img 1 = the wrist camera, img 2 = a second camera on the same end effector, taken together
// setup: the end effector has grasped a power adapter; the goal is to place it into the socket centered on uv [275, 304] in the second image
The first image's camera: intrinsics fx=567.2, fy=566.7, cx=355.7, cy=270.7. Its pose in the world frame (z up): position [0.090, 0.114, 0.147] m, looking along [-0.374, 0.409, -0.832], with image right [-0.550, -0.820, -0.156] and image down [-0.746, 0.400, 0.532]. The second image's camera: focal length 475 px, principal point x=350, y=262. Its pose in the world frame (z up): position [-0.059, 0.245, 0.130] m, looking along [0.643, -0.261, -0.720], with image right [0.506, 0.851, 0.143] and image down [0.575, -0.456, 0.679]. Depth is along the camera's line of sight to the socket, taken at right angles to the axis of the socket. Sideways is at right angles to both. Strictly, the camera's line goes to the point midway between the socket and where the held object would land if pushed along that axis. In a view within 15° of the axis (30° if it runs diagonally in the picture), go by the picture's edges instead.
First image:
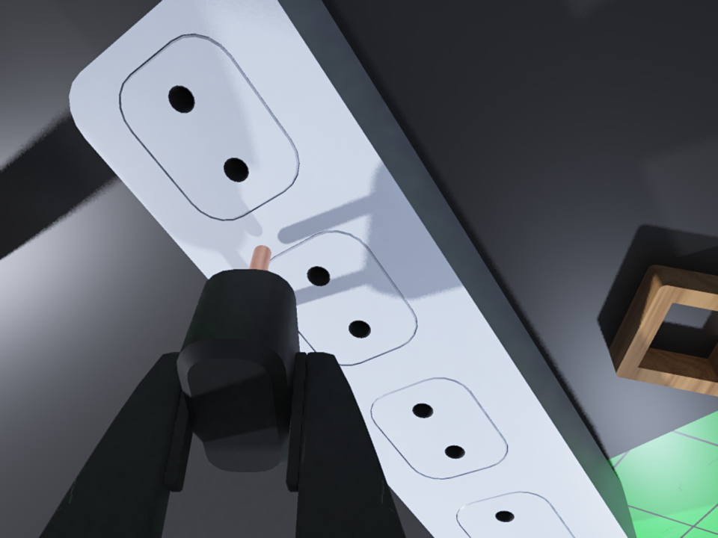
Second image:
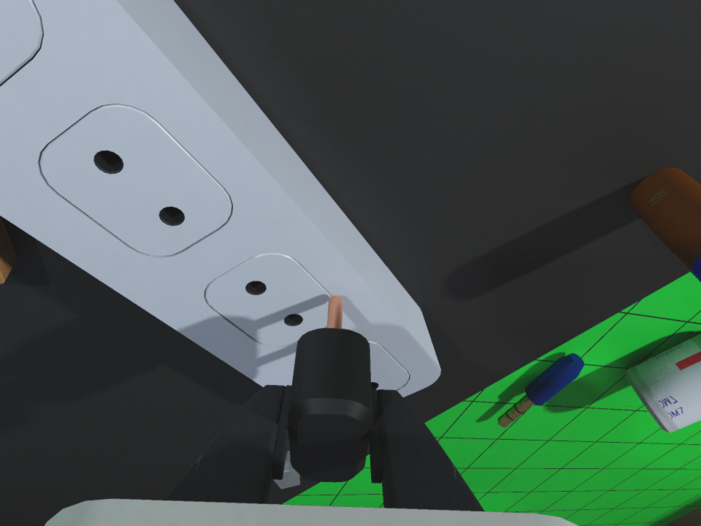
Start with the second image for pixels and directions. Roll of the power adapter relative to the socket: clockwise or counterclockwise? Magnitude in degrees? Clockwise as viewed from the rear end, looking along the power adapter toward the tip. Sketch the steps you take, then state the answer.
Across its tip, its midline runs from x=328, y=320 to x=341, y=321
Matched to the socket, that would run from x=329, y=323 to x=340, y=318
So it's rolled about 34° clockwise
Final answer: 34° clockwise
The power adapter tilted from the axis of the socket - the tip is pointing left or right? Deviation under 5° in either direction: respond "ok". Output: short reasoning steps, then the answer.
Tip at x=334, y=320
30 mm back along its center line: x=330, y=402
If it were straight, that would be at x=347, y=405
The difference has a component of 16.9 px left
At about 3.69 px/mm, that's 16.9 / 3.69 = 4.6 mm
Its rear end leans asin(4.6 / 30) = 9° that way, so its tip points right
Final answer: Right
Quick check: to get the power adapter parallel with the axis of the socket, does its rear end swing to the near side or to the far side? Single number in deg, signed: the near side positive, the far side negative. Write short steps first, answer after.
If it were straight, the power adapter would be seen about 50° from end-on
It's seen about 47° from end-on
Its rear end leans 50 - 47 = 3° to the near side, so its tip points to the far side
Final answer: -3
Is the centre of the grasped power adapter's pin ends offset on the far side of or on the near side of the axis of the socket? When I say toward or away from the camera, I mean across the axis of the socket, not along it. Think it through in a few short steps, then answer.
The second image: tip at x=334, y=320, socket at x=275, y=304
The first image: tip at x=266, y=282, socket at x=339, y=303
Let g be the gap along the axis, d the offset away from the second image's camera, and s the offset to the right in the second image
s ≈ 17.9 mm
In the second image it looks 6.0 mm out along the axis: 0.74 g + 0.67 d - 0.05 s = 6.0
In the first image it looks 0.4 mm out along the axis: 0.61 g - 0.76 d + 0.25 s = 0.4
Solving: g = 2.6 mm, d = 7.4 mm
Final answer: Far side
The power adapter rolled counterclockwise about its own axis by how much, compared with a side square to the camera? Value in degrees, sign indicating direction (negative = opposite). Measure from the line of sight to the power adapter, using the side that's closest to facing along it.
0
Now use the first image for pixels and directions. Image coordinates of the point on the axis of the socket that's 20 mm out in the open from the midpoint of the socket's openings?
x=323, y=353
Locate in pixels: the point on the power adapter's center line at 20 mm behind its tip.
x=254, y=335
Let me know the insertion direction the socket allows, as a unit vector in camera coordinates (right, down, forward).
[0.16, -0.53, 0.83]
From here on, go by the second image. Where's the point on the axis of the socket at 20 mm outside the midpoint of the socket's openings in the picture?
x=277, y=358
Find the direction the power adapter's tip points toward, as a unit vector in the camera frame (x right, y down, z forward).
[0.01, -0.64, 0.77]
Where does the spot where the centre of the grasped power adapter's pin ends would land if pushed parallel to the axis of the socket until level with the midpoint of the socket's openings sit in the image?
x=333, y=314
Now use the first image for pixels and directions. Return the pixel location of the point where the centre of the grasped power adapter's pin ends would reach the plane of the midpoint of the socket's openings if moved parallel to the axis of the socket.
x=269, y=276
